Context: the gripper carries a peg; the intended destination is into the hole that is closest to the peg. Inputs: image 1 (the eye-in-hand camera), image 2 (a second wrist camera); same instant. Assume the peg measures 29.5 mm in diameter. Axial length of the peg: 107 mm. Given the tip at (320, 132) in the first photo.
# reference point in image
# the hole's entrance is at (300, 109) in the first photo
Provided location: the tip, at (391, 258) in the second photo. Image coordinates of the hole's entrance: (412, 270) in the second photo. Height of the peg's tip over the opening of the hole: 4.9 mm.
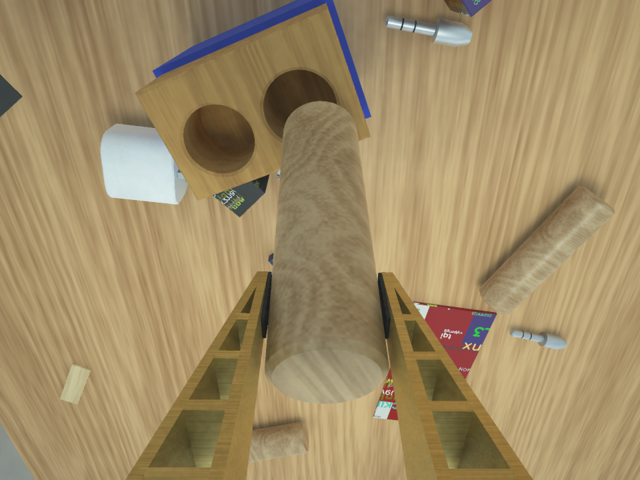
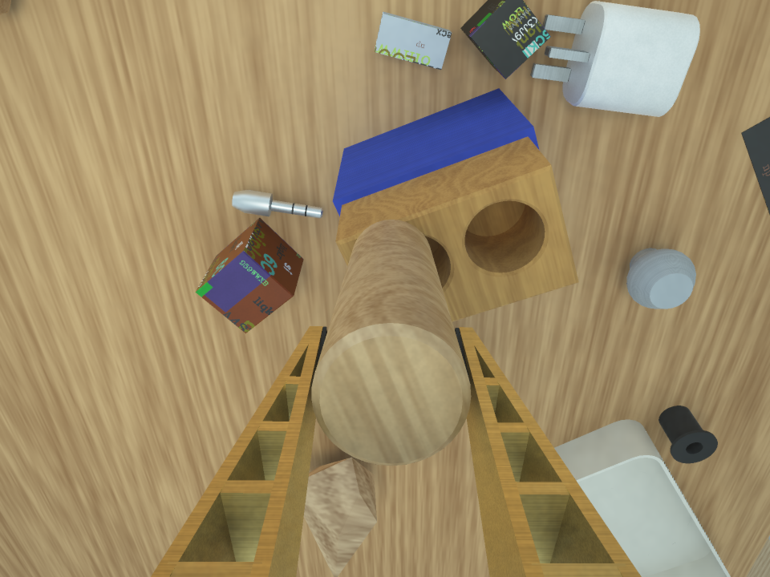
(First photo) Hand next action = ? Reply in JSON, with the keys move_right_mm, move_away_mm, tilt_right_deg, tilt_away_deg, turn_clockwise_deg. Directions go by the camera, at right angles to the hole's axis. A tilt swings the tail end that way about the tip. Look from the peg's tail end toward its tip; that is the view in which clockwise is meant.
{"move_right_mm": -8.7, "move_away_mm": -7.5, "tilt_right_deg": -2, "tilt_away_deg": -14, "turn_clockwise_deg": 0}
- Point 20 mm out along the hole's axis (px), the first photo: (298, 123)
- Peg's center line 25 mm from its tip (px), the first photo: (321, 169)
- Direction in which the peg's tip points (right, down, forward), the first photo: [-0.01, -0.71, 0.71]
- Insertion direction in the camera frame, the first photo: [0.00, -0.52, 0.86]
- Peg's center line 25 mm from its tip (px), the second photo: (391, 276)
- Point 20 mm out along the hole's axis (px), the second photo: (414, 298)
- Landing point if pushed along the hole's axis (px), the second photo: (391, 252)
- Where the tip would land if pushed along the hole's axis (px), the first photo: (320, 129)
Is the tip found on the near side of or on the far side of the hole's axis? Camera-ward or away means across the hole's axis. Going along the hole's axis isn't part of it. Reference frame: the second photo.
Near side
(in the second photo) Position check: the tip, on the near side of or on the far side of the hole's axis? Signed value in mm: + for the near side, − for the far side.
9
